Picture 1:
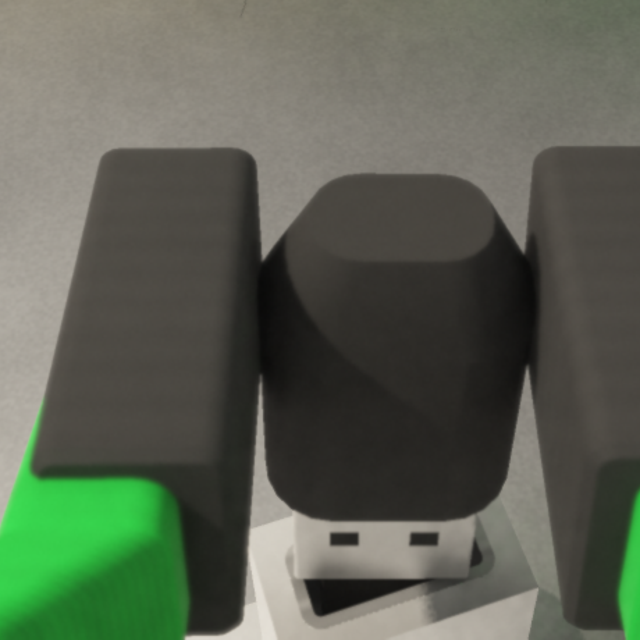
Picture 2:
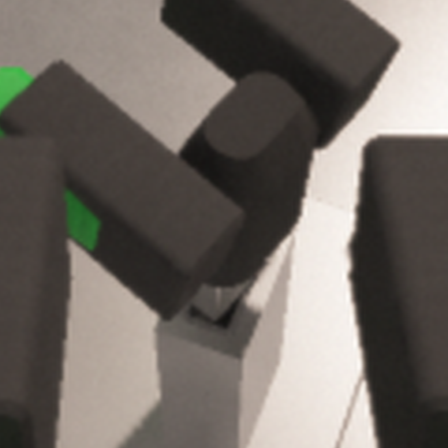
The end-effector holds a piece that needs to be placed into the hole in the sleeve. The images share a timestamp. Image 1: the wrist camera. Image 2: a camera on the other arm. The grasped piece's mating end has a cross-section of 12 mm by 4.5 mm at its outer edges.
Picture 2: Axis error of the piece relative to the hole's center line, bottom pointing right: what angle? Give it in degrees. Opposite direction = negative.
-1.8
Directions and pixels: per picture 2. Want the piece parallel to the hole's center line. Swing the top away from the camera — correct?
Yes
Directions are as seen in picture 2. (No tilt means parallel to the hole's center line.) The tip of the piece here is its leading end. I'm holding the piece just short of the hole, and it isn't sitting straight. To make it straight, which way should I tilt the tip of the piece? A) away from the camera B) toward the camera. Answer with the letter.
B
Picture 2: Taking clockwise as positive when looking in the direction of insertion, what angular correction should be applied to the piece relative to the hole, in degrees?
-17.9°
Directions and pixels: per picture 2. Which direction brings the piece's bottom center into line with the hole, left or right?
Left
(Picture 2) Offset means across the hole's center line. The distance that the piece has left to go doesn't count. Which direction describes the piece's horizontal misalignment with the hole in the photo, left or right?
Right
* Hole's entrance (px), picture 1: x=390, y=558
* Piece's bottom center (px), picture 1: x=381, y=550
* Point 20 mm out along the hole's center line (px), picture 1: x=392, y=413
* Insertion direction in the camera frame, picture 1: [-0.01, 0.66, 0.75]
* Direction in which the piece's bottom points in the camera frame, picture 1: [-0.04, 0.70, 0.71]
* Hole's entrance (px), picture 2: x=226, y=276
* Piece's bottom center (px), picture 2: x=233, y=273
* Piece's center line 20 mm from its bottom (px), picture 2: x=242, y=192
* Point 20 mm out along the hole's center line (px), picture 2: x=228, y=185
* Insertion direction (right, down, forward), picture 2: [0.00, 0.56, 0.83]
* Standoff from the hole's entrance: 0 mm
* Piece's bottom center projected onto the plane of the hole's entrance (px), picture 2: x=233, y=274
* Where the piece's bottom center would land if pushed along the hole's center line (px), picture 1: x=381, y=553
